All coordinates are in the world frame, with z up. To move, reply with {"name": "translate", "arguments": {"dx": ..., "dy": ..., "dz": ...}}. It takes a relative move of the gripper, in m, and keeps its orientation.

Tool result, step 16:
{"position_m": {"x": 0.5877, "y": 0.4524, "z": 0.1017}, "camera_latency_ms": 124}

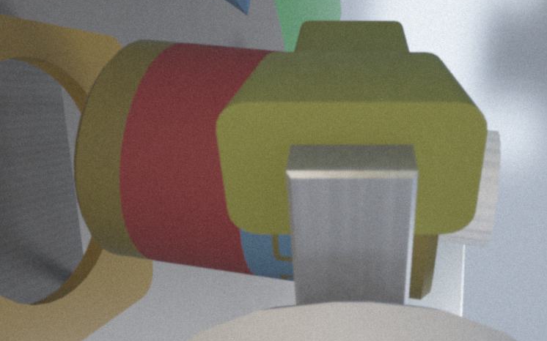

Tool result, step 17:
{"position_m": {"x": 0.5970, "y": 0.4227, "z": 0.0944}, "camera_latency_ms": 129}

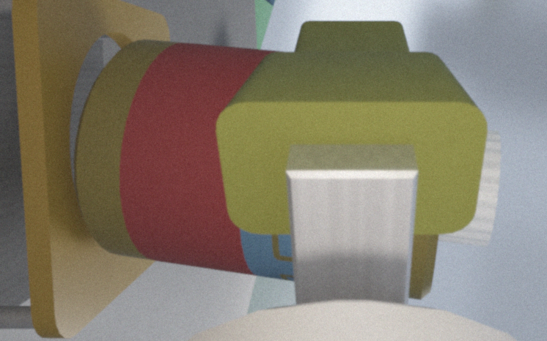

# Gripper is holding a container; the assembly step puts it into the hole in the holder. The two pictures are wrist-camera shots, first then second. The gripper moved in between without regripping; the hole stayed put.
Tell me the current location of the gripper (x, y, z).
{"x": 0.5970, "y": 0.4227, "z": 0.0944}
